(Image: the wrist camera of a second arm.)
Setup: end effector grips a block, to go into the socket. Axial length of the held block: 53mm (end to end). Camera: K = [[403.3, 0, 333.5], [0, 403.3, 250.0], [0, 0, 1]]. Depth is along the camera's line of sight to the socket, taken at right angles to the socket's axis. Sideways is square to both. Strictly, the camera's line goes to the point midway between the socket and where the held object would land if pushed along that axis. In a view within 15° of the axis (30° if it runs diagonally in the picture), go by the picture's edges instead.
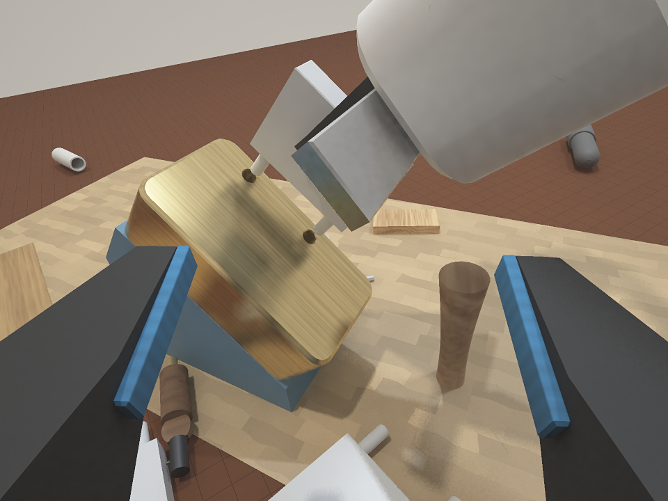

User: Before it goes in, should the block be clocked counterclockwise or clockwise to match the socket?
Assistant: clockwise
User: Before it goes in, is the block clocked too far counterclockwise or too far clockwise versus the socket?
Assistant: counterclockwise
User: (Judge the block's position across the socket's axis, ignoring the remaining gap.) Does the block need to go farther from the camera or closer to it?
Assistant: Closer to the camera, by 2.4 mm.
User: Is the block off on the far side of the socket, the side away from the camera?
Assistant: Yes
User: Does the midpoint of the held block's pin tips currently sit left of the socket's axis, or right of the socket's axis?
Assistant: Right
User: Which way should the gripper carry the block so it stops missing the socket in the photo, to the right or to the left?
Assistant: It should carry it to the left.
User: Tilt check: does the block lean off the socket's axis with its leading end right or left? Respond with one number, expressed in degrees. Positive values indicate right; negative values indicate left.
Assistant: 1
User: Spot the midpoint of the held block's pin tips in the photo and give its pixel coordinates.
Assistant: (287, 201)
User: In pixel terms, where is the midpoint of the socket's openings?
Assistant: (280, 206)
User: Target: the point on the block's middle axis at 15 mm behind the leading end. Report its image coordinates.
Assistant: (303, 181)
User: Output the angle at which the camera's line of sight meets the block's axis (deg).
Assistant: 44°
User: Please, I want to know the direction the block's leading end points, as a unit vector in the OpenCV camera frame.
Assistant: [-0.53, 0.44, 0.72]
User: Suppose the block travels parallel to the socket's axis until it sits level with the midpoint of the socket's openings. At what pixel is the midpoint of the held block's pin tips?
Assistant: (284, 204)
